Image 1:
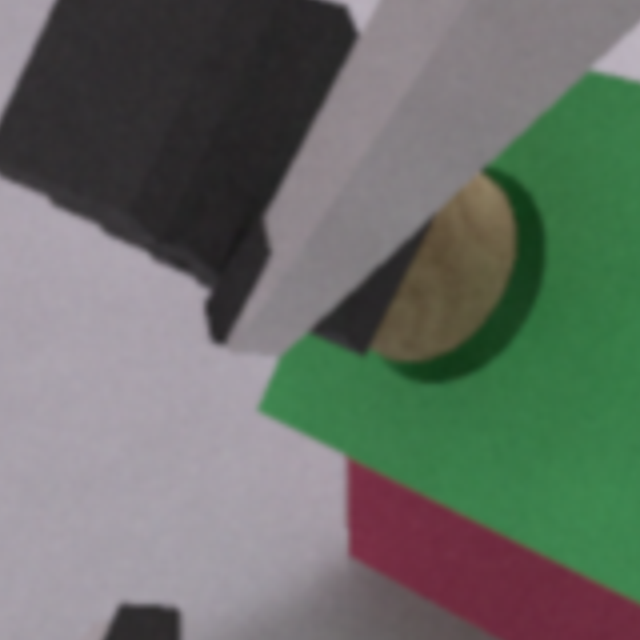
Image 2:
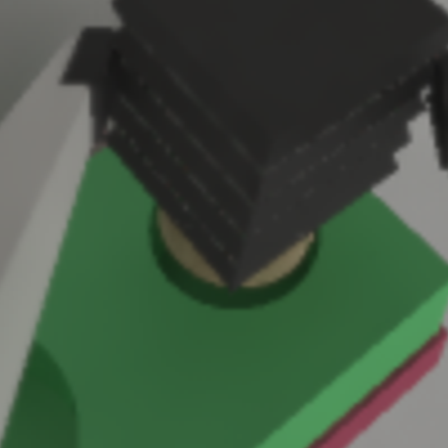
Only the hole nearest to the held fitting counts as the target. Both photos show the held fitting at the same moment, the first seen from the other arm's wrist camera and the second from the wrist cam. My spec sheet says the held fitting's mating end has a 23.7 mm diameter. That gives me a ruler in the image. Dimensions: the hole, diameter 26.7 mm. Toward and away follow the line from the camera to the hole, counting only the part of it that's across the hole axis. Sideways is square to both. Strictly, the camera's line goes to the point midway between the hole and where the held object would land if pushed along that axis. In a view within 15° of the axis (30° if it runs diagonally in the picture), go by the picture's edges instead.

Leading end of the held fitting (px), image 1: [436, 269]
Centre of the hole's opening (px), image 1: [450, 274]
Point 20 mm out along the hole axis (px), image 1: [344, 221]
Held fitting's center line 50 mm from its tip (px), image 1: [123, 70]
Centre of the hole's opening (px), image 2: [234, 228]
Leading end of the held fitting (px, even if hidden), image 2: [234, 218]
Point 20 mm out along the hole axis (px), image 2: [235, 158]
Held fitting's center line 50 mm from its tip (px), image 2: [288, 11]
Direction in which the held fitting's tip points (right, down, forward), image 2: [-0.09, 0.64, 0.76]
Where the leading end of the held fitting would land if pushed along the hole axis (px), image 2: [234, 226]
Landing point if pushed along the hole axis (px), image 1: [448, 275]

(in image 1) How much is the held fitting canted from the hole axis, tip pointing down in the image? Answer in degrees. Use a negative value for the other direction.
+4

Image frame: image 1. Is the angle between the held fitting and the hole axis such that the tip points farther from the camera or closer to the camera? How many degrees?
Closer, 5°
